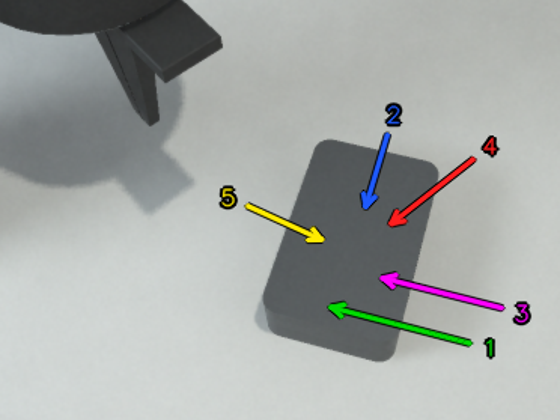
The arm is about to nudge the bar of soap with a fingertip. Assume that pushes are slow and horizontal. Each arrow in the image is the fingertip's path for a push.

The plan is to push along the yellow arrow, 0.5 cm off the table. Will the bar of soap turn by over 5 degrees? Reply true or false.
false
